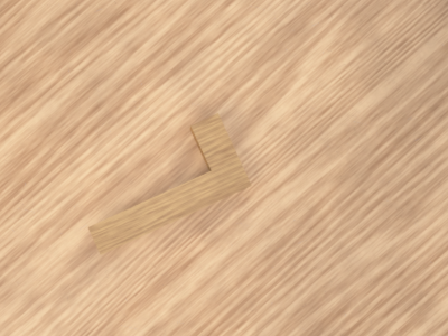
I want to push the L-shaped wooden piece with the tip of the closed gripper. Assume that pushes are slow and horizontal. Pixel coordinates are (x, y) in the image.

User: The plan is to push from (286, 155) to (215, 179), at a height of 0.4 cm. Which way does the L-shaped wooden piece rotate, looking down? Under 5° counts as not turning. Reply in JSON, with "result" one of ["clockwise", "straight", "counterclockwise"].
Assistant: {"result": "straight"}

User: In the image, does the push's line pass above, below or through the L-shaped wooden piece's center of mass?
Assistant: Through it

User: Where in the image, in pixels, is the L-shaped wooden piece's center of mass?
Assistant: (180, 191)
